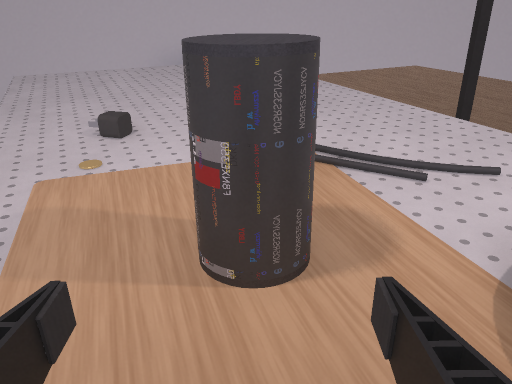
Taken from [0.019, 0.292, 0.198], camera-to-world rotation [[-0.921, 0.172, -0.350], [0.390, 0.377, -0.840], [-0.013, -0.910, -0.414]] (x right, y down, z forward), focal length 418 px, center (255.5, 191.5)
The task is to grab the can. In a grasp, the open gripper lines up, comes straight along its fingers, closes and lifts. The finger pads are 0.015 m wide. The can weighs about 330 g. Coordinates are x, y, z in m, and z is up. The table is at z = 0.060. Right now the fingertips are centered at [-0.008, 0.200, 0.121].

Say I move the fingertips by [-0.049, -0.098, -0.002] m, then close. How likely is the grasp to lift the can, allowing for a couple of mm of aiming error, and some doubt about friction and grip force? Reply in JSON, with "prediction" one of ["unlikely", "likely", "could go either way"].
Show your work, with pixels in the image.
Open fingertips: [169, 169] and [332, 166]
Their height above the table: 0.059 m
Way in: clear.
The fingers overlap it by 0.024 m from their tips.
Width at the pads: 0.062 m
Once gripped, the pads press on it about 20° from head-on.
Weight: about 330 g
Center of mass: [252, 158]
The pads can hold that.
Answer: {"prediction": "likely"}

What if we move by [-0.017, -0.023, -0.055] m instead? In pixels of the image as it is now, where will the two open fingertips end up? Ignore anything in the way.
[144, 366] and [358, 364]

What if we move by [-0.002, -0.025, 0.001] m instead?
[76, 254] and [331, 251]
